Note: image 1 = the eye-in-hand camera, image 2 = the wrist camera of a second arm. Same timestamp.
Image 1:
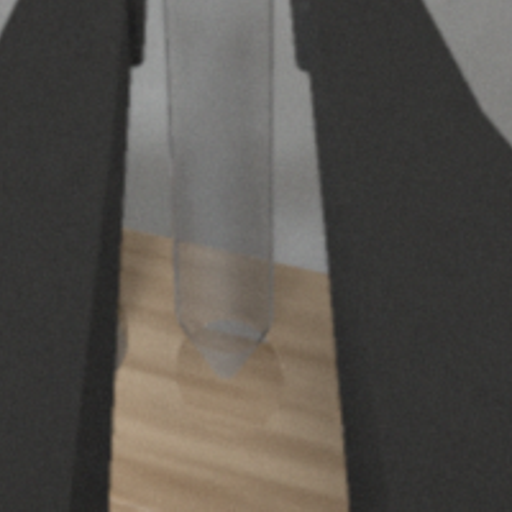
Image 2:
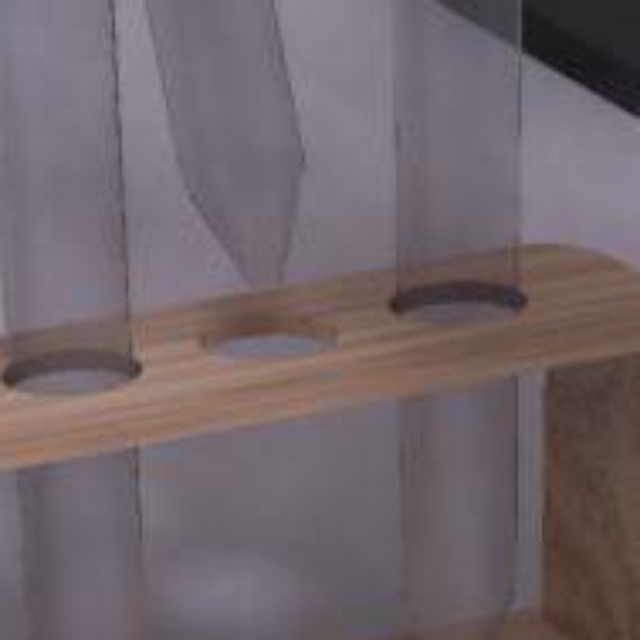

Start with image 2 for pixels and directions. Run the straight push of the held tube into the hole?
No. Tilt the held tube's back end 10 degrees right and 19 degrees towards the camera, pivoting on its tip. Move the held tube 1 mm away from the camera. Then slide it straight in.
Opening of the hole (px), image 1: (229, 373)
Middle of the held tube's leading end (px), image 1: (225, 367)
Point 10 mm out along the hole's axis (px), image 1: (227, 351)
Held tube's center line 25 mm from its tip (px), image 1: (222, 232)
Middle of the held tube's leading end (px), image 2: (267, 284)
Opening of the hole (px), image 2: (267, 337)
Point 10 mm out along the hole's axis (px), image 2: (264, 243)
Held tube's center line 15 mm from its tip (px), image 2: (237, 139)
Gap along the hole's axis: 6 mm
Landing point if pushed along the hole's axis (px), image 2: (268, 340)
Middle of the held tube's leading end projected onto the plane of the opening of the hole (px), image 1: (226, 380)
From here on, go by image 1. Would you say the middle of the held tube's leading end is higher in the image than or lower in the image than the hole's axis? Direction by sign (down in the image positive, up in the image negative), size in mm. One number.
1
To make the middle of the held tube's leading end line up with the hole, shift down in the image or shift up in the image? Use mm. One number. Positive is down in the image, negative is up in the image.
-1
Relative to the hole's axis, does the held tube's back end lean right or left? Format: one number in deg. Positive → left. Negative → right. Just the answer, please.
-3
